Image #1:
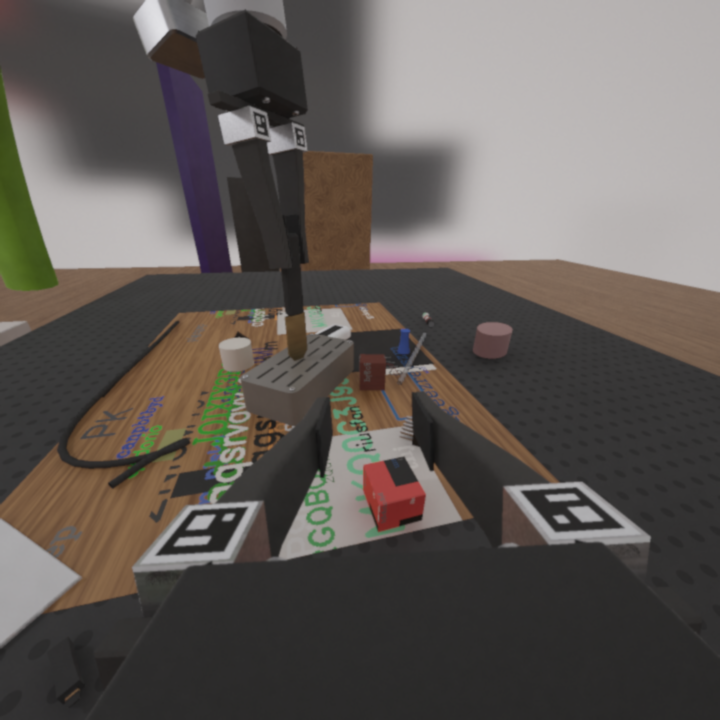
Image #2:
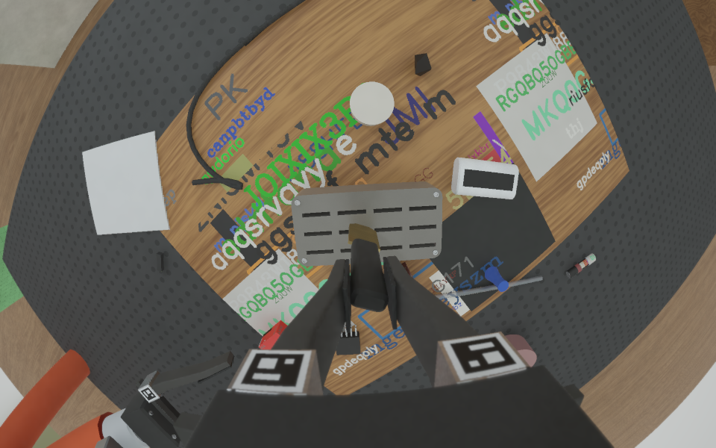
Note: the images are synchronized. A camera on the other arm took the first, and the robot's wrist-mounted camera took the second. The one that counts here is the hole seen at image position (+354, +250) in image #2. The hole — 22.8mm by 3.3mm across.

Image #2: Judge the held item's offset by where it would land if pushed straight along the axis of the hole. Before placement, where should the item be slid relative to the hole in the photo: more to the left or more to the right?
It should be slid more to the left.
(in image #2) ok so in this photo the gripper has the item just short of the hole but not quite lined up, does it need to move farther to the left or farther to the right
farther to the left
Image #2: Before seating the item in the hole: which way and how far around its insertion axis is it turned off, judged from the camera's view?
clockwise 20°
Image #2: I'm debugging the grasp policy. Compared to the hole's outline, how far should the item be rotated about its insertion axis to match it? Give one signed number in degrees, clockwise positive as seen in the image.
-20°
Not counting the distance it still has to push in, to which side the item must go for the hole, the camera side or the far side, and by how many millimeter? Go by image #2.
To the far side, 20.7 mm.
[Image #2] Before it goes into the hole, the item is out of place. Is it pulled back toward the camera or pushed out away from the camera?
Pulled back
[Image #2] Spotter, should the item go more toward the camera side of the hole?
No
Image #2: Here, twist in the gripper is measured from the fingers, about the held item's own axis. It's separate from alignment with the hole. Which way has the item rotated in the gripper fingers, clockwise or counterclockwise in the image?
Clockwise
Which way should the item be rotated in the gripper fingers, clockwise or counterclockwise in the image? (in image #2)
Counterclockwise
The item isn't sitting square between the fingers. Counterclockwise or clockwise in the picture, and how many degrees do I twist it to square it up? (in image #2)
Counterclockwise, 20°
